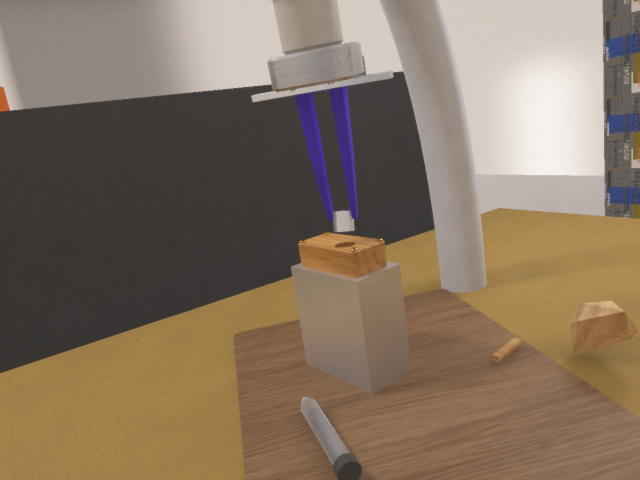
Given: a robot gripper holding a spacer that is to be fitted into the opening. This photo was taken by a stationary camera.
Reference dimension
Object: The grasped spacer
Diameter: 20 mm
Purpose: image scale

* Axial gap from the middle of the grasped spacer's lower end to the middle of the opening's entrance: 12.6 mm

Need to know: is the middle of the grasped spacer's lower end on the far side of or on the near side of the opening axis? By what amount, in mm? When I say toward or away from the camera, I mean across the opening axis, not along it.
Unclear from this view: somewhere between 2.0 mm to the near side and 14.0 mm to the far side. A closer look or another angle would help.
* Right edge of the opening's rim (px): (355, 243)
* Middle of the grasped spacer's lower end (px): (344, 231)
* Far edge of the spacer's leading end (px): (344, 231)
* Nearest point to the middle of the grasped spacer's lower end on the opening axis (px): (343, 232)

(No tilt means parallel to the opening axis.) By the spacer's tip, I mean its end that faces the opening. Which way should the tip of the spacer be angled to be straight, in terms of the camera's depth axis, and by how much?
Away from the camera, 11°

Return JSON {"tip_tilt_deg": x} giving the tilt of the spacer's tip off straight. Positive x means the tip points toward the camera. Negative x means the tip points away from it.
{"tip_tilt_deg": 11}
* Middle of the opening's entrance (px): (345, 244)
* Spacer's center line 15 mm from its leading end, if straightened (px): (342, 216)
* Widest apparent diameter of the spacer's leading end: 21 px
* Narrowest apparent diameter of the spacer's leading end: 1 px
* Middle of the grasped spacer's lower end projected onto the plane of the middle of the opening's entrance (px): (345, 243)
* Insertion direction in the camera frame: [0.14, 0.96, 0.23]
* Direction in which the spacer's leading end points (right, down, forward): [0.08, 1.00, 0.04]

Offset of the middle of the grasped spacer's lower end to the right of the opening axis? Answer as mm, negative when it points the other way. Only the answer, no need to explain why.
1.0

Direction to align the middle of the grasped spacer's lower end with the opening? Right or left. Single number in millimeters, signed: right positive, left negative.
-1.0
